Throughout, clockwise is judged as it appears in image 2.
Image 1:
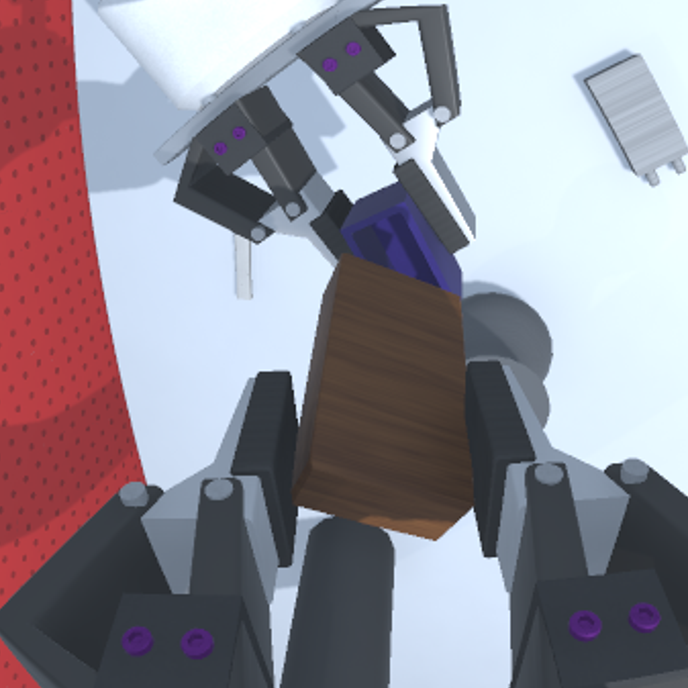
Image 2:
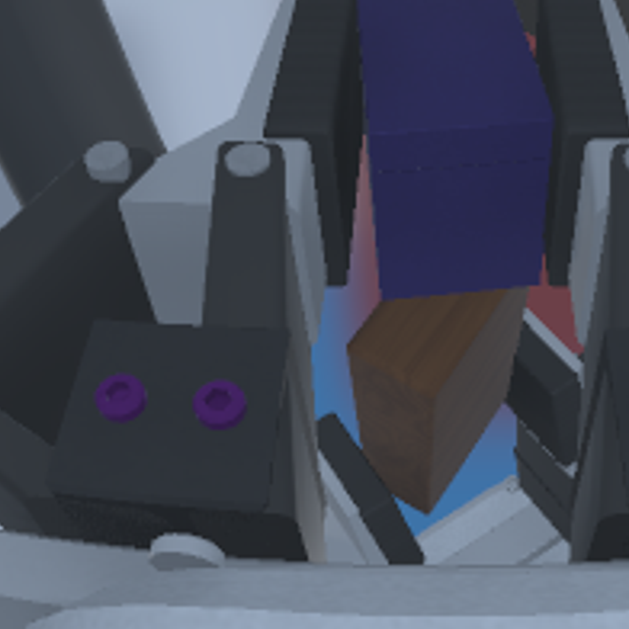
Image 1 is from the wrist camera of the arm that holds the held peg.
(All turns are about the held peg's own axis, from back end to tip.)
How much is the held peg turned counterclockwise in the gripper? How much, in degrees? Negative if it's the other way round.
24.9

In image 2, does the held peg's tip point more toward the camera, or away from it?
toward

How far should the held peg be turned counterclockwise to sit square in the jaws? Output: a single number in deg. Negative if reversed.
-24.9

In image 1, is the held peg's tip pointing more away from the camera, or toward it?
away
